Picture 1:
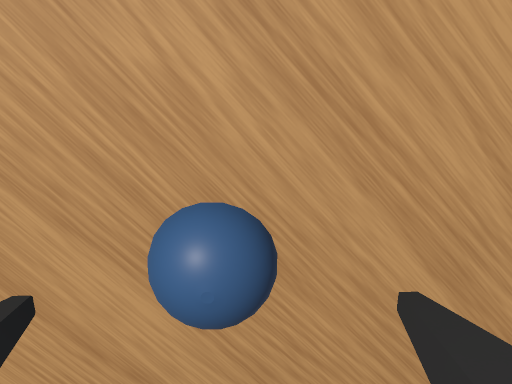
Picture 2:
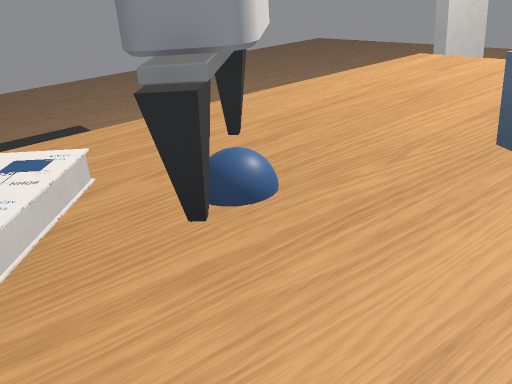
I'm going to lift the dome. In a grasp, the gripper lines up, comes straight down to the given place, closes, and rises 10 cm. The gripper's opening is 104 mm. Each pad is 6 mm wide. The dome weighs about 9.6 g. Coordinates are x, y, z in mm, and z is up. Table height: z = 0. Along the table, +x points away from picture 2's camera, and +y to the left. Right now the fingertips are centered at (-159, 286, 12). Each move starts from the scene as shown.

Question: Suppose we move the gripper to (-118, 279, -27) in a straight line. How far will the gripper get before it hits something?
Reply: About 18 mm

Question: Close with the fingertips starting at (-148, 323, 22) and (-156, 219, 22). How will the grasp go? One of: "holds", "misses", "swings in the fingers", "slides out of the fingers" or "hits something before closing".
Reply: misses

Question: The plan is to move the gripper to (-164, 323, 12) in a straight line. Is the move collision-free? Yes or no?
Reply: Yes
